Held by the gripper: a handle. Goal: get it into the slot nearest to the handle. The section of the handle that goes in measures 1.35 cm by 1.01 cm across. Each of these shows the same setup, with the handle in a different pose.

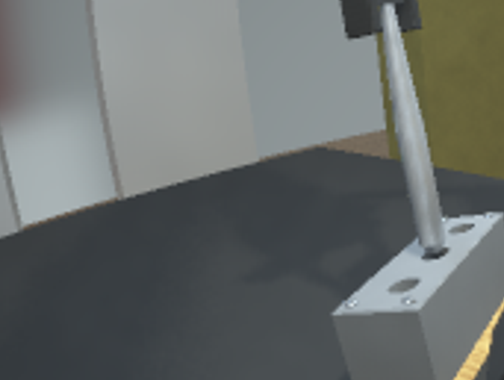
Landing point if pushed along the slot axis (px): (435, 254)

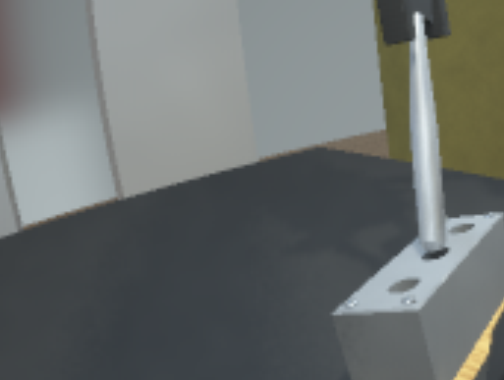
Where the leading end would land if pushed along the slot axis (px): (434, 254)

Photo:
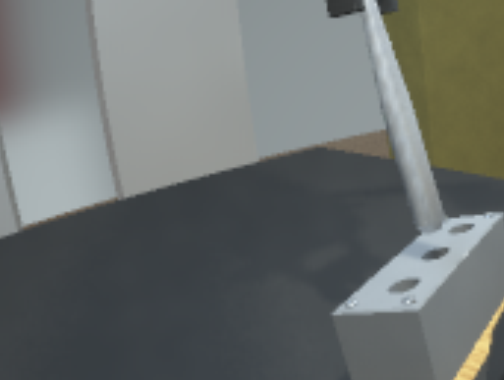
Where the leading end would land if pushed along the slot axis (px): (438, 257)
